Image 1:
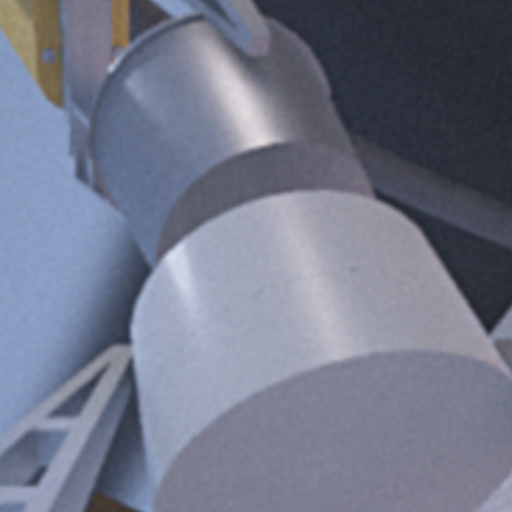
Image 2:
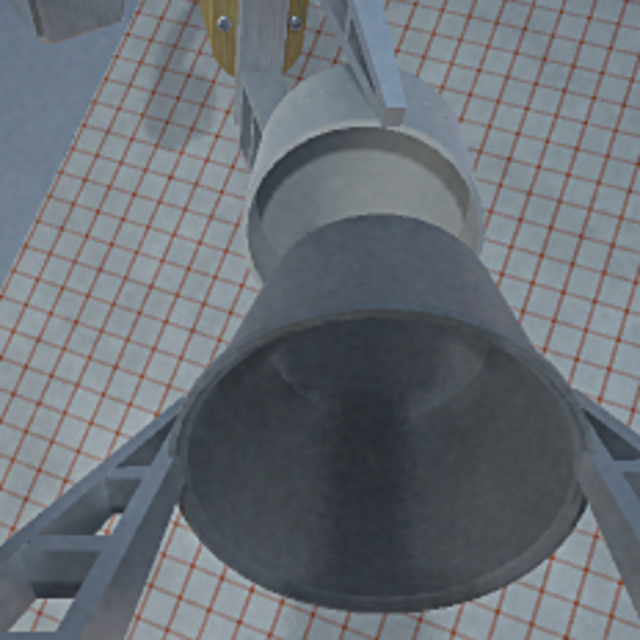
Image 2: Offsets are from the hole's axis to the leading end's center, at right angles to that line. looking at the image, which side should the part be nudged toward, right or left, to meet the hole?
left
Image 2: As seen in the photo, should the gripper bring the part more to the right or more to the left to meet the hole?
It should bring it more to the left.
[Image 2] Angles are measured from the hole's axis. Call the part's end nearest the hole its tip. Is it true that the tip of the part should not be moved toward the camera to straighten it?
No
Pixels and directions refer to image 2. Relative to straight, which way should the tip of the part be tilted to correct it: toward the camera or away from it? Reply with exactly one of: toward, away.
toward
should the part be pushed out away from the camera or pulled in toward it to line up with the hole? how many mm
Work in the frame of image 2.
pulled in toward the camera, 3.4 mm
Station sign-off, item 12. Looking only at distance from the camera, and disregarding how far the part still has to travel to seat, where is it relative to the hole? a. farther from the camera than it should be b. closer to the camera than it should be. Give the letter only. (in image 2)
a
